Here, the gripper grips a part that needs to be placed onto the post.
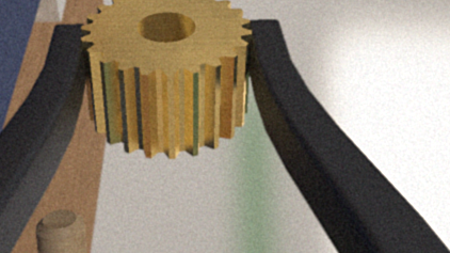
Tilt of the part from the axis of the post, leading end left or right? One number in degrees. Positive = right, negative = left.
1
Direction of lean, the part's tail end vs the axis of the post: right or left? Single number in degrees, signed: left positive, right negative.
1
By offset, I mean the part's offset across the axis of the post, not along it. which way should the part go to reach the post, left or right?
left
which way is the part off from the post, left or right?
right
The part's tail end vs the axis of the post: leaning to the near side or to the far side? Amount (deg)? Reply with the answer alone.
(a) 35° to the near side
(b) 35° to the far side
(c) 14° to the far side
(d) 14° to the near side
d
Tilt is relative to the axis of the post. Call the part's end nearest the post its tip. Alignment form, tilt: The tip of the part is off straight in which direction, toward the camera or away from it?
The tip is off straight by 14° away from the camera.
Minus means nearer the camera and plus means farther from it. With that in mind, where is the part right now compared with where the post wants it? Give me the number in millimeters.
-6 mm
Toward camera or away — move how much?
6 mm away from the camera.
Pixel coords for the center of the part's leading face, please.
(168, 105)
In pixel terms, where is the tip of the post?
(59, 219)
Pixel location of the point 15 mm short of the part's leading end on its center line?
(166, 53)
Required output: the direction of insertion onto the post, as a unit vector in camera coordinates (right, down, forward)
[0.03, 0.96, 0.29]
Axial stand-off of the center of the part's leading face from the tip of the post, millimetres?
33 mm
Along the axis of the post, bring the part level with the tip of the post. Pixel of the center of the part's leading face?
(171, 223)
